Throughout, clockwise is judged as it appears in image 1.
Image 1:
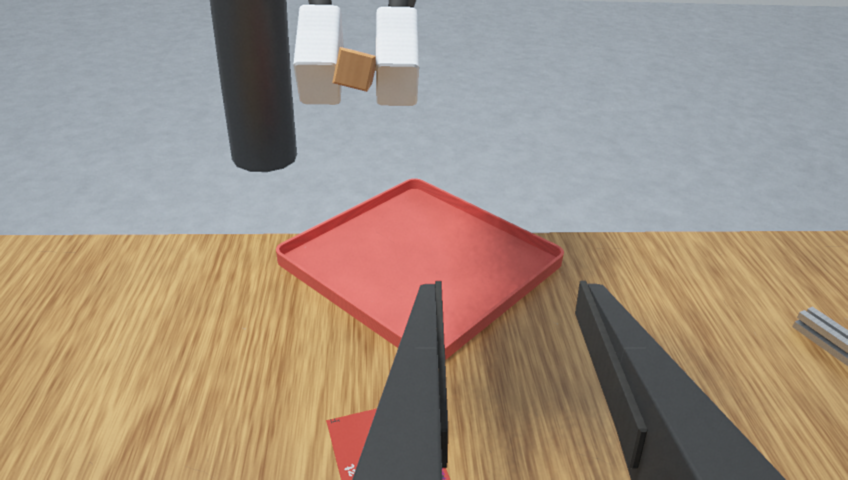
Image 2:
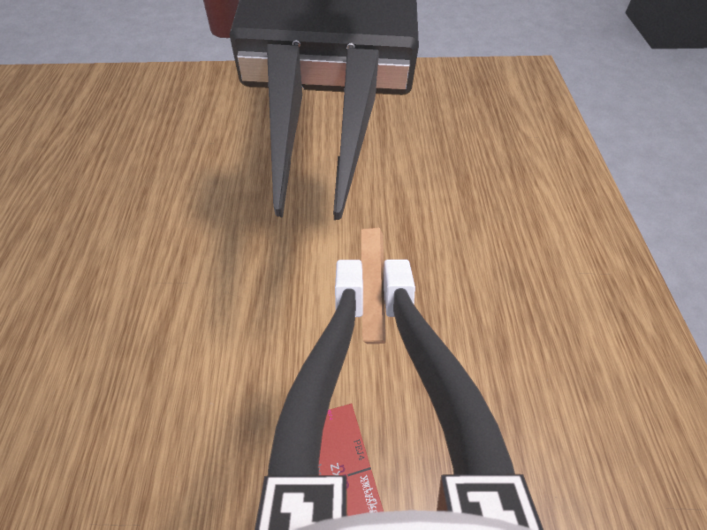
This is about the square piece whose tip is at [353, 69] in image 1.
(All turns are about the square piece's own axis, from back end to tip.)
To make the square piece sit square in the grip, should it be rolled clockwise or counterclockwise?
counterclockwise
